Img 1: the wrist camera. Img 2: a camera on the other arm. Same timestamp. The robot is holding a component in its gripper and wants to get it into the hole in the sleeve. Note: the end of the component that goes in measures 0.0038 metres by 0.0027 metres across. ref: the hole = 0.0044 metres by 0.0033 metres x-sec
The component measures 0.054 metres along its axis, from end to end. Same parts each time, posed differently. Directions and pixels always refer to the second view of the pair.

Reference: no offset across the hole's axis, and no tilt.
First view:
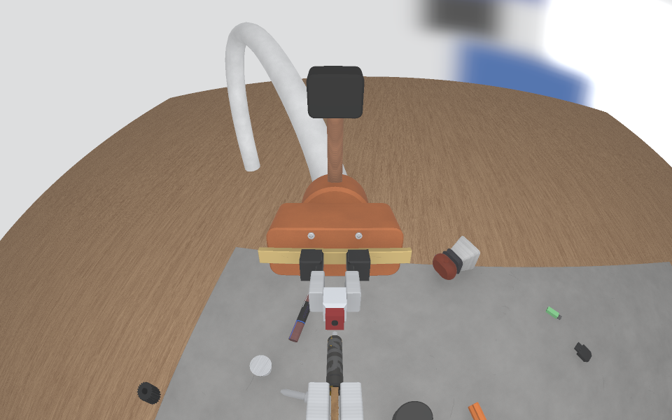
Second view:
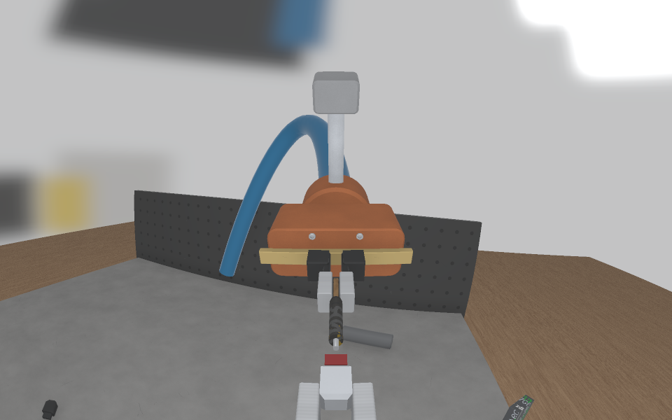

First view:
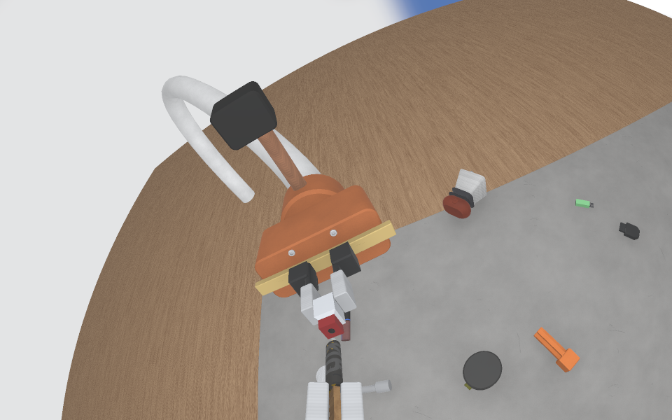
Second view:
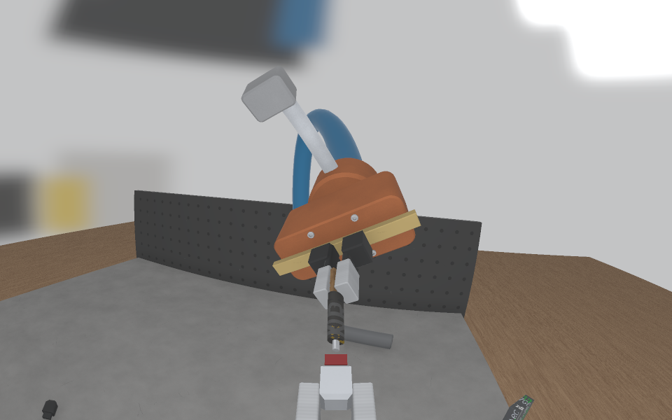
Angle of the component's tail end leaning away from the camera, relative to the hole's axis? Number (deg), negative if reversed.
-11.4

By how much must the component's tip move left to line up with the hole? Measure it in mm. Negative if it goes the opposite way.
0.0

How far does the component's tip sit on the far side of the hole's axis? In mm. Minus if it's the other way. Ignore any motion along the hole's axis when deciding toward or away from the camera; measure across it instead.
0.1
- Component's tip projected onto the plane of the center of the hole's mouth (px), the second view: (335, 361)
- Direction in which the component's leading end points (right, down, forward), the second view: [0.00, 0.56, -0.83]

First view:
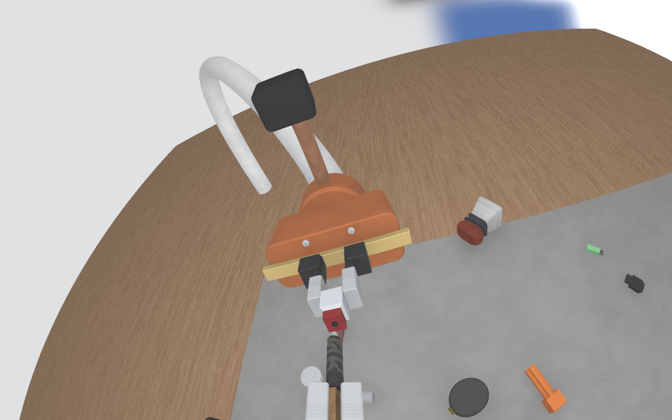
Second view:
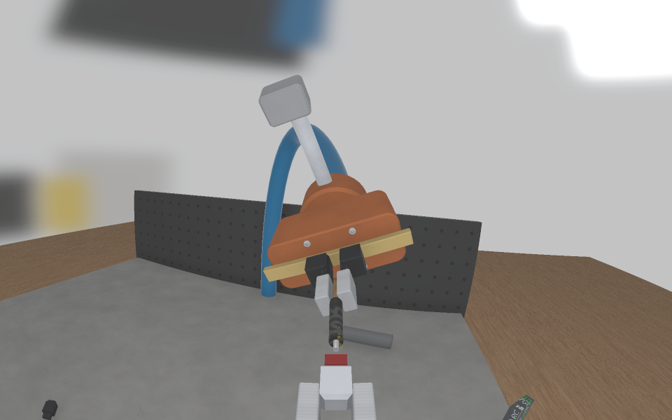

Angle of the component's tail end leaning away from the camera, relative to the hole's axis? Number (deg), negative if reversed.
-0.2

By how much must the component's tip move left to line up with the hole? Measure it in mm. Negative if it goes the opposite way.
0.0

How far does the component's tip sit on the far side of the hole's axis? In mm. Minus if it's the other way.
0.0
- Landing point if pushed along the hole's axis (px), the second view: (336, 360)
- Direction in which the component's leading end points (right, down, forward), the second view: [0.00, 0.39, -0.92]
